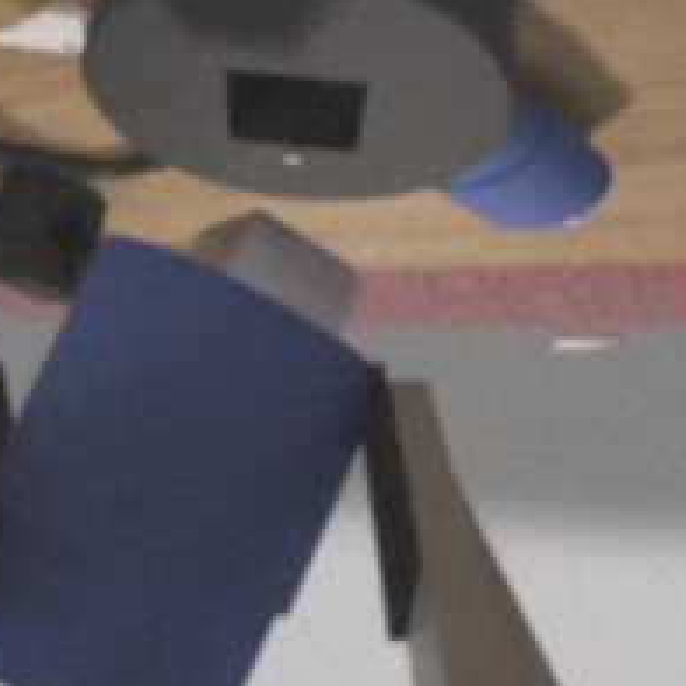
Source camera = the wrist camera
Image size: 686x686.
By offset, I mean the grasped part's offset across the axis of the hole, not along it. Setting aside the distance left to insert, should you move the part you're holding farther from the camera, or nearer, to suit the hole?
Nearer
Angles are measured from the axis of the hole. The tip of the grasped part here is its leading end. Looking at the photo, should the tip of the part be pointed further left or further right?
It should be pointed further left.
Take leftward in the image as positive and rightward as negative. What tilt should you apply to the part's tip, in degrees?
16°
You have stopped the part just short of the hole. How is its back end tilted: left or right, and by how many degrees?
Left, 16°
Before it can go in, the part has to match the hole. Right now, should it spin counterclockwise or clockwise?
counterclockwise
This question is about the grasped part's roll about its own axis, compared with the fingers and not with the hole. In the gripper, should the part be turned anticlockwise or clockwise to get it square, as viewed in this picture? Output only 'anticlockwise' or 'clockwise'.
anticlockwise
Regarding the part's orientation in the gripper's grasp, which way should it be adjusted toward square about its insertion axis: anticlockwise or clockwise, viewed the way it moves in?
Anticlockwise
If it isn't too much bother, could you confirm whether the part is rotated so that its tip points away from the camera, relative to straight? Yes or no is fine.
No
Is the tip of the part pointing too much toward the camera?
Yes
